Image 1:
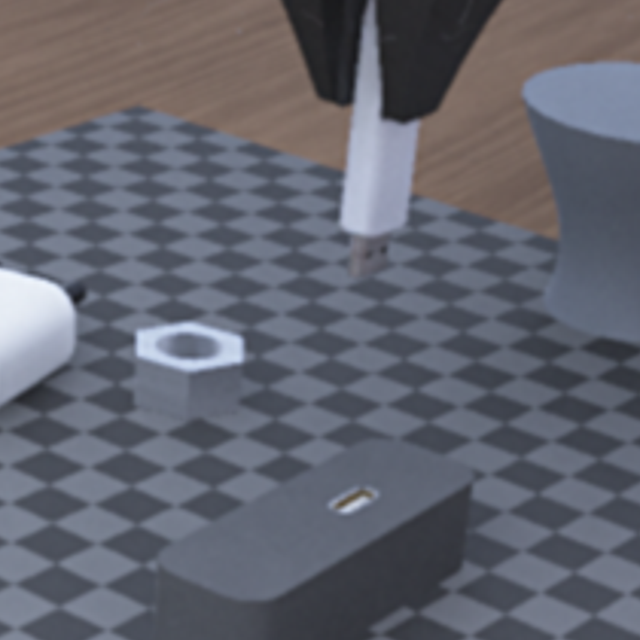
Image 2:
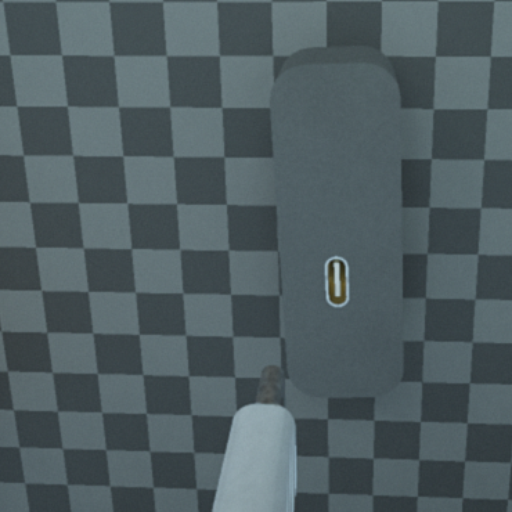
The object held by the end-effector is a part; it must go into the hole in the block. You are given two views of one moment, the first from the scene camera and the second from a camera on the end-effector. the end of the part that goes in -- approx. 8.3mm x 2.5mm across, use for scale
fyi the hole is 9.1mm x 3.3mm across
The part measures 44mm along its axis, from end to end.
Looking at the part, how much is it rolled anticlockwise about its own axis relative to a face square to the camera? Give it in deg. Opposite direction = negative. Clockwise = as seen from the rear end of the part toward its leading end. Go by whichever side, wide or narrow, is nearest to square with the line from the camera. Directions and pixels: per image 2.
9

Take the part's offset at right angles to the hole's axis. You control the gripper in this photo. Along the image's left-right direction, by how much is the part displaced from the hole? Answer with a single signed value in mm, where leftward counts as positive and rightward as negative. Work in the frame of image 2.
+6.9 mm

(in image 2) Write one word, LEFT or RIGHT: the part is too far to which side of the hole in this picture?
LEFT

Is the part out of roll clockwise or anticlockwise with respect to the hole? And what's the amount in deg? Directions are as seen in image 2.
Clockwise, 2°

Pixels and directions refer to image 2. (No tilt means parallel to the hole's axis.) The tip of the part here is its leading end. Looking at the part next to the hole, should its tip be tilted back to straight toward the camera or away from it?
Its tip should be tilted back away from the camera.

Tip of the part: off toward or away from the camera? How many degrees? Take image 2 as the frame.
Toward, 2°

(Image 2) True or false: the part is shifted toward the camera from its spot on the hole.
True

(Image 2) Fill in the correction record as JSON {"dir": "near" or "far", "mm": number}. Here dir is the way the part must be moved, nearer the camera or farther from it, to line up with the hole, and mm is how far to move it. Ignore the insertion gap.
{"dir": "far", "mm": 10.5}
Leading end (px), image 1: (367, 271)
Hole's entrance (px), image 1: (353, 500)
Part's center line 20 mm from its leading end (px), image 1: (383, 139)
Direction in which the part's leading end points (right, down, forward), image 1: [-0.07, 0.92, 0.39]
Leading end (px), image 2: (274, 395)
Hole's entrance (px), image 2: (337, 281)
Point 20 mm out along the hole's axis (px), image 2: (334, 352)
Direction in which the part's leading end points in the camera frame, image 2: [0.05, -0.31, 0.95]
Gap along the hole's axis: 43.5 mm
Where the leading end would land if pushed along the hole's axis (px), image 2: (302, 223)
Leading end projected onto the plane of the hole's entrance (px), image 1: (341, 535)
